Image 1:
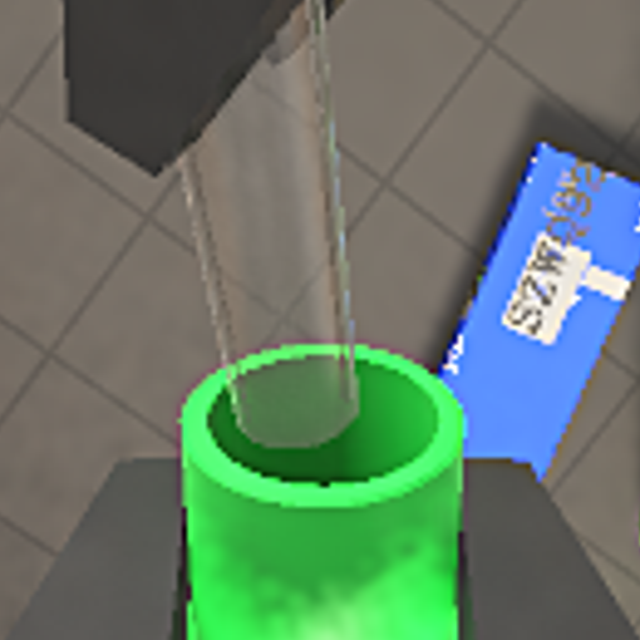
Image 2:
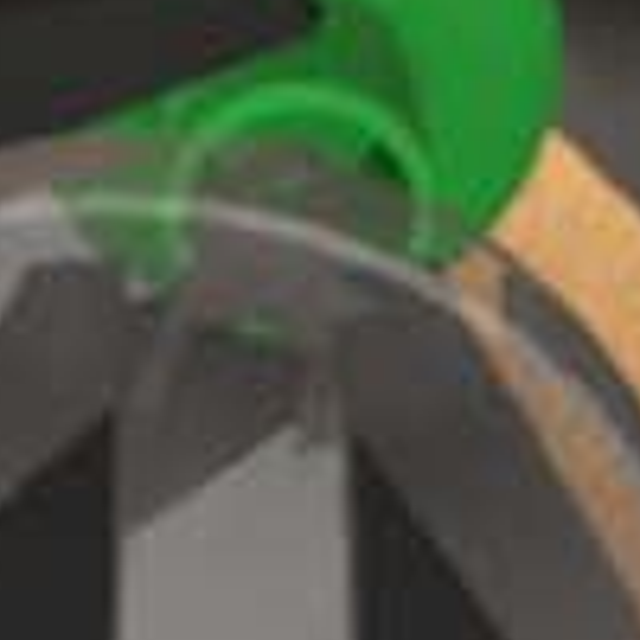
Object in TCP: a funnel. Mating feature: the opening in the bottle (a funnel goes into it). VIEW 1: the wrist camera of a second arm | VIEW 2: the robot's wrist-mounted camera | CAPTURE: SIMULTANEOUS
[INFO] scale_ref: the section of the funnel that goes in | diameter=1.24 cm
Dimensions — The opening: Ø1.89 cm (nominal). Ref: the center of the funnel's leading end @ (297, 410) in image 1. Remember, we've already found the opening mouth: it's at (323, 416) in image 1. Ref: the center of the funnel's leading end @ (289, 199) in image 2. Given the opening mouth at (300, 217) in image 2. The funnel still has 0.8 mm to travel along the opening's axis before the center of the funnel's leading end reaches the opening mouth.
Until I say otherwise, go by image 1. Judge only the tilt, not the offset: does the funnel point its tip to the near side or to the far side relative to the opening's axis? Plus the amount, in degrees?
3.8° to the far side
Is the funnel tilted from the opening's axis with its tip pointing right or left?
right
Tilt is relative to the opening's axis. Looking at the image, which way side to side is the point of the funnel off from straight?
Right
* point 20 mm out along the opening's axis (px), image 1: (323, 192)
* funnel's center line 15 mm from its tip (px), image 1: (272, 252)
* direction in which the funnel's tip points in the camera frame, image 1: [0.11, 0.76, 0.64]
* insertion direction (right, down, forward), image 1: [0.00, 0.80, 0.60]
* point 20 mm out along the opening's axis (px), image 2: (309, 317)
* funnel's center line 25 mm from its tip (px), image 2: (261, 301)
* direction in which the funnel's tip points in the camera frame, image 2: [0.10, -0.36, 0.93]
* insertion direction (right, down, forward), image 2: [0.00, -0.43, 0.90]
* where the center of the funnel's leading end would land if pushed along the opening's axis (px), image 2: (288, 196)
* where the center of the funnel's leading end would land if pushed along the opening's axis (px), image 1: (297, 418)
